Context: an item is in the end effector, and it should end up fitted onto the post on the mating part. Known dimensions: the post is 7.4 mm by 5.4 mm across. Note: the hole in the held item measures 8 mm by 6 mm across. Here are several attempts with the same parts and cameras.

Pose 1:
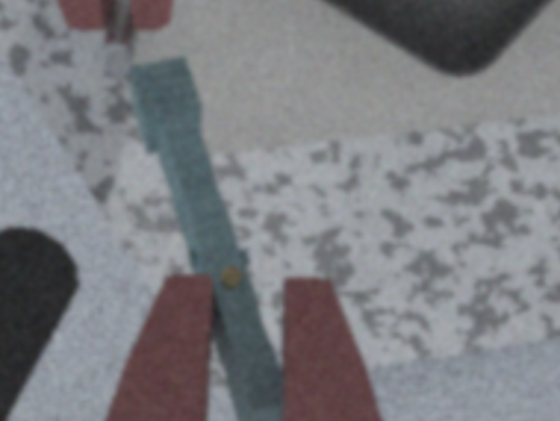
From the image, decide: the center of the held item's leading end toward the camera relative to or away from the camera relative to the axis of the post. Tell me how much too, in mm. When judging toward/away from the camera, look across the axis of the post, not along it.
toward, 2.0 mm

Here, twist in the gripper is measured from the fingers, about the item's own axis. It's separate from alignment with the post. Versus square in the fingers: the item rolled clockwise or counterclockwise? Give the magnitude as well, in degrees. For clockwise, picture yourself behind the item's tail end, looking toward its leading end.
clockwise, 2°

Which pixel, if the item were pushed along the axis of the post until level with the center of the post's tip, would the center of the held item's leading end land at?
(161, 62)

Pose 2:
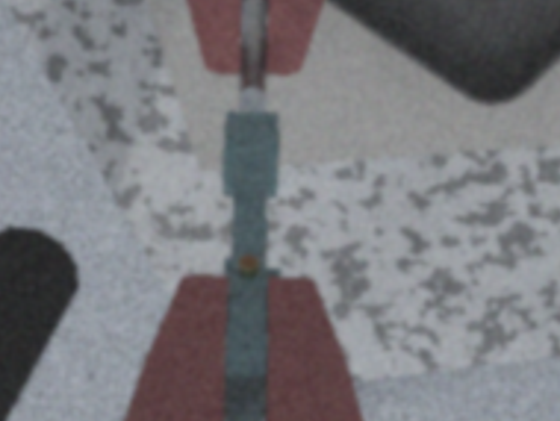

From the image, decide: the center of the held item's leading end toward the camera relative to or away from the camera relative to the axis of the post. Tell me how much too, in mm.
0.0 mm

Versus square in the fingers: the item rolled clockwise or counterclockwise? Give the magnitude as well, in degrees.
0°

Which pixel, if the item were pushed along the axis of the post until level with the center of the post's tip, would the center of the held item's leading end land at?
(252, 106)

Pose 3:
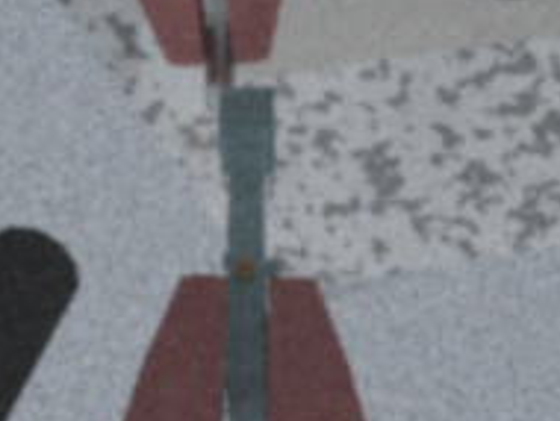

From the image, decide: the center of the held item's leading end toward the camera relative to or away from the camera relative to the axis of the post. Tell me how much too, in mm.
away, 0.8 mm

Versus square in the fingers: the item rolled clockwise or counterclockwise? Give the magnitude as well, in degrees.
counterclockwise, 3°

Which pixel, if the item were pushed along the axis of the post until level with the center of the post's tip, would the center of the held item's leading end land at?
(247, 105)

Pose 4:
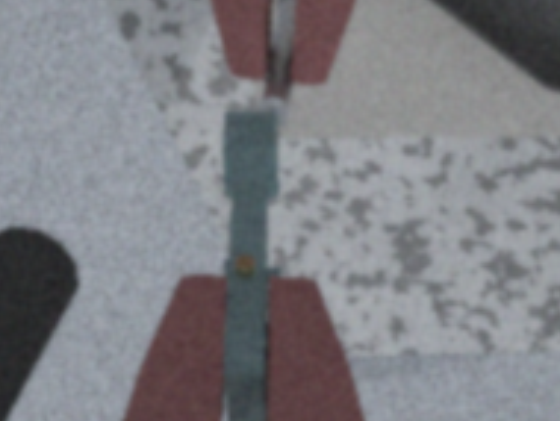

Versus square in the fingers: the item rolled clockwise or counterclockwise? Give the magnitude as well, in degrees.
counterclockwise, 3°

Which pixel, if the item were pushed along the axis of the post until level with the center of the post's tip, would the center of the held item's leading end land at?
(256, 113)

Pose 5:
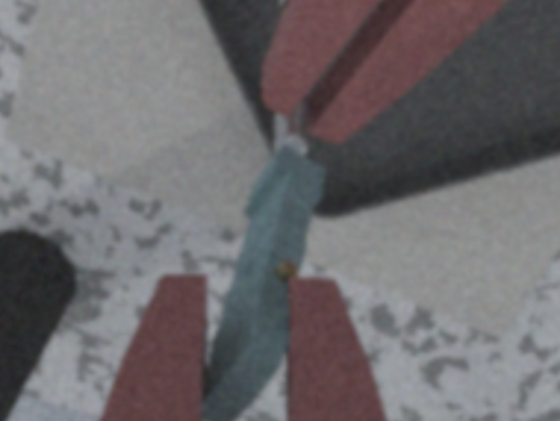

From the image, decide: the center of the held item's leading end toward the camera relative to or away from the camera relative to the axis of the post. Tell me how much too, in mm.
toward, 0.1 mm

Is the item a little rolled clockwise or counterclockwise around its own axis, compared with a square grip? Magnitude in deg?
clockwise, 30°

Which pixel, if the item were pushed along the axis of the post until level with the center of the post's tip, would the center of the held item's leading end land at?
(289, 152)

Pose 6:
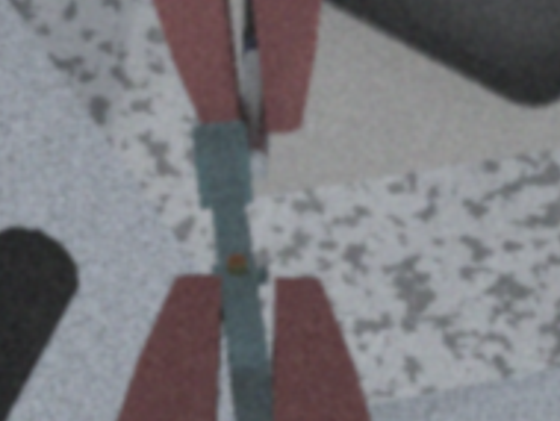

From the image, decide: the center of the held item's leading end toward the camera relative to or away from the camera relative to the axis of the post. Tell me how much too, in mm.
toward, 5.7 mm

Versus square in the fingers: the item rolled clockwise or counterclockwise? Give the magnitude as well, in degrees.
counterclockwise, 5°

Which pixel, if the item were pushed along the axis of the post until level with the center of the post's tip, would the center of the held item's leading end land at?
(220, 143)
